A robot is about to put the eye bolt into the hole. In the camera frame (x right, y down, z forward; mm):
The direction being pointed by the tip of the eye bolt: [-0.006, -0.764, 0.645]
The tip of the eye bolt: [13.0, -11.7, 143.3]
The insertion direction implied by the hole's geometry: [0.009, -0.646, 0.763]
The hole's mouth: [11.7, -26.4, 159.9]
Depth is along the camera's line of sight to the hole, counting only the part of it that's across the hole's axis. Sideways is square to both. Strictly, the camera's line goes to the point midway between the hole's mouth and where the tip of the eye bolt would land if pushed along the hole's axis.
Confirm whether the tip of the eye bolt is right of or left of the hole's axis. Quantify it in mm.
right, 1.4 mm
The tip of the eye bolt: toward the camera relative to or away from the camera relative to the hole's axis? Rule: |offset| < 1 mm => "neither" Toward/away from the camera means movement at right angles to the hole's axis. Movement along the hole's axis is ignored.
neither
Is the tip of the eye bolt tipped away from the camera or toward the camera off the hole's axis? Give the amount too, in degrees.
toward, 10°
